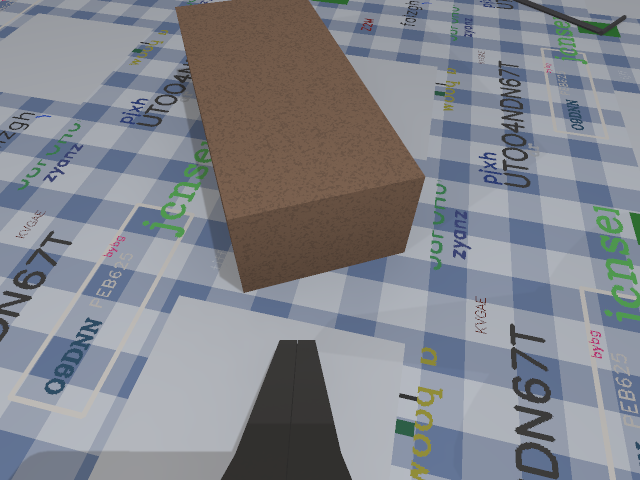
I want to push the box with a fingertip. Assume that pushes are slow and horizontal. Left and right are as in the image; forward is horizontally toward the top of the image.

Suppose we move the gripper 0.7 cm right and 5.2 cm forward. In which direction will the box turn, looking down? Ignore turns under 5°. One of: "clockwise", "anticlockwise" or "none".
anticlockwise

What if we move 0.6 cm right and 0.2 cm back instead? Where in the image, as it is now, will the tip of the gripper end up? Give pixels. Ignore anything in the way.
(317, 353)
